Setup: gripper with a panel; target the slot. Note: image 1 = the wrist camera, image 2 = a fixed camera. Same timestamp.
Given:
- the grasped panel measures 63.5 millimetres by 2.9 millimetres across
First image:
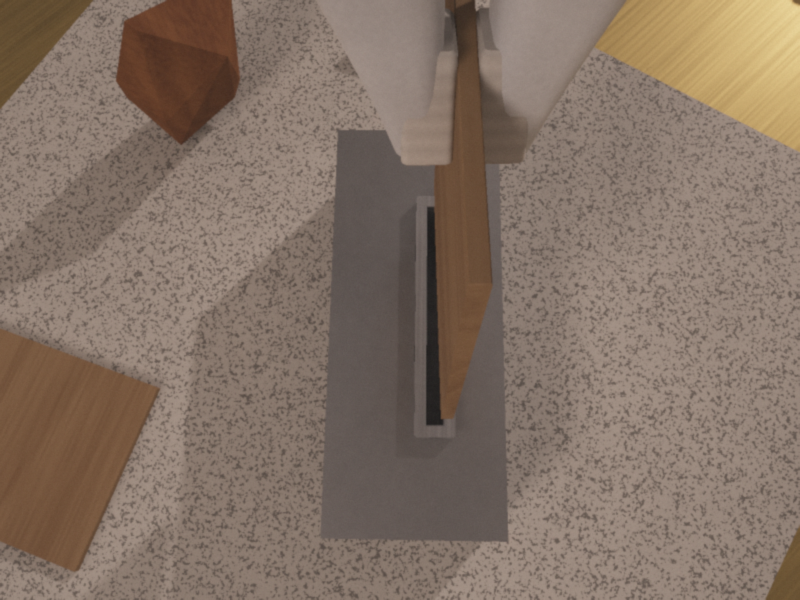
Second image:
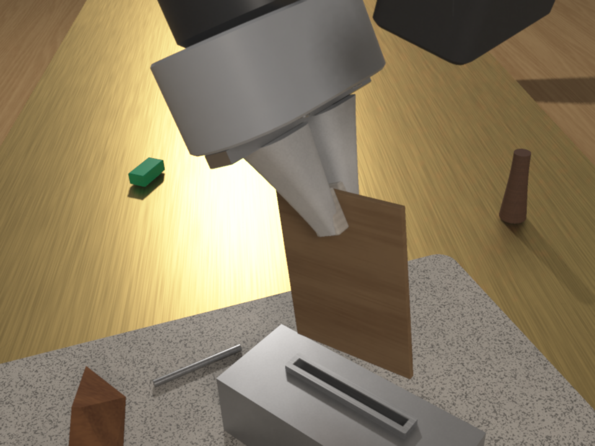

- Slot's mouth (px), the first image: (435, 311)
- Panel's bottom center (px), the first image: (442, 294)
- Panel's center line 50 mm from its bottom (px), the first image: (453, 198)
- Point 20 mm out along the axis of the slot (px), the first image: (437, 293)
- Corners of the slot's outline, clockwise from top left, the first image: (427, 205), (443, 206), (443, 425), (425, 425)
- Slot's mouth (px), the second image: (348, 390)
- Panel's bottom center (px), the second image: (352, 353)
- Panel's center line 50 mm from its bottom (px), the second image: (343, 265)
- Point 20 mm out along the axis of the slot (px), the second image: (348, 360)
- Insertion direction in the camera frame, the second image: [0.04, 0.83, 0.55]
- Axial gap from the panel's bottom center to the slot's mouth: 24.3 mm
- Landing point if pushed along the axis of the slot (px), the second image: (352, 390)
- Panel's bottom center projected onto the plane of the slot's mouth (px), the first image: (439, 316)
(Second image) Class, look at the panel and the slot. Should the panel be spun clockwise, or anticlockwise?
clockwise
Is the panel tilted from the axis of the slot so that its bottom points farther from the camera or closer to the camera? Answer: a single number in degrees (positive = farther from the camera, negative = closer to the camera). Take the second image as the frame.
-3
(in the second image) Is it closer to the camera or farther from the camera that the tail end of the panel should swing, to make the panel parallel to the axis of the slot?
Closer
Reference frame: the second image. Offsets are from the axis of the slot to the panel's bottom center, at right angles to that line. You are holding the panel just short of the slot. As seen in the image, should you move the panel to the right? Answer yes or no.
No
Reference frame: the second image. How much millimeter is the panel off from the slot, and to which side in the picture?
1.9 mm to the right
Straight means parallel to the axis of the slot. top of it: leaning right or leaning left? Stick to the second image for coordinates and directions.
left
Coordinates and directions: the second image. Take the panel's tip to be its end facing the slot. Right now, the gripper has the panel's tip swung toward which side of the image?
Right
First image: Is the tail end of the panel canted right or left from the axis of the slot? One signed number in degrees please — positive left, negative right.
0
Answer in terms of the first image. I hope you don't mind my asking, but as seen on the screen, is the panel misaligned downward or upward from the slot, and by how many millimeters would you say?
Downward, 1.5 mm
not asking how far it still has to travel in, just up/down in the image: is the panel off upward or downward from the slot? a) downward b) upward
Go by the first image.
a
